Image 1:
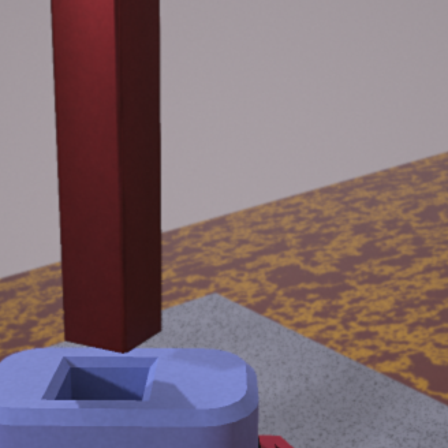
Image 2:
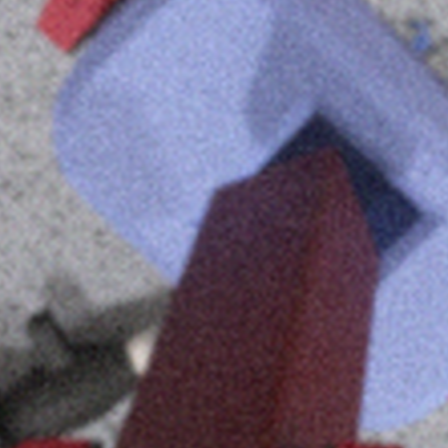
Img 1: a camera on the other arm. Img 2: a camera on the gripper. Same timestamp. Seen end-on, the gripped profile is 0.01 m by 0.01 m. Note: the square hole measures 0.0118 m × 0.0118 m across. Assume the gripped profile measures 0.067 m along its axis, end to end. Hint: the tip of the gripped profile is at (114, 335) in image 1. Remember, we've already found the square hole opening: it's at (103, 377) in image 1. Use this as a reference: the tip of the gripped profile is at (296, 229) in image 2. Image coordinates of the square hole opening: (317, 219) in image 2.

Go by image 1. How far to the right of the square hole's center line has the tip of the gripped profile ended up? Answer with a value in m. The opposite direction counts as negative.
0.0017
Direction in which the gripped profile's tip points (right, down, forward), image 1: [-0.01, 0.97, 0.26]
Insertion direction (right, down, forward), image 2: [0.01, -0.16, 0.99]

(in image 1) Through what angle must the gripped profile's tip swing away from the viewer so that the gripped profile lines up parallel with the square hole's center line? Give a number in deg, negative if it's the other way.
0

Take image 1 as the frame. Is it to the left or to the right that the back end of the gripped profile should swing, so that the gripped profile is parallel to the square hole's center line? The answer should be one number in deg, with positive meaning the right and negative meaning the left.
-1
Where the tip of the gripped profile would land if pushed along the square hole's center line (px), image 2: (301, 204)
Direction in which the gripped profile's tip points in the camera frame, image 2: [0.02, -0.16, 0.99]
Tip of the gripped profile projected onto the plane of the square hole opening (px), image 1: (115, 376)
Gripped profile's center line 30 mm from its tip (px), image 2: (258, 379)
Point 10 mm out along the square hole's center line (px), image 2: (310, 260)
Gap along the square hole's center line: 0.0062 m
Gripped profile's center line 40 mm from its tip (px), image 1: (107, 31)

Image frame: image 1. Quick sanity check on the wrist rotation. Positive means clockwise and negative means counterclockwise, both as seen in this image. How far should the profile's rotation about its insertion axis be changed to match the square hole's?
-25°

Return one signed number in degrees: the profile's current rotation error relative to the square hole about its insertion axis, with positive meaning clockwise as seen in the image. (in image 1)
25
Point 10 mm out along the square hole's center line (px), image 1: (100, 309)

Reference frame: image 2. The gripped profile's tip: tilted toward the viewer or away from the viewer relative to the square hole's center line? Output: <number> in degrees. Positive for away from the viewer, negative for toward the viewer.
0

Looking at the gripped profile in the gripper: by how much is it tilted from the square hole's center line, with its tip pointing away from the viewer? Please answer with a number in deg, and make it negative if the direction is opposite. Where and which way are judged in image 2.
0
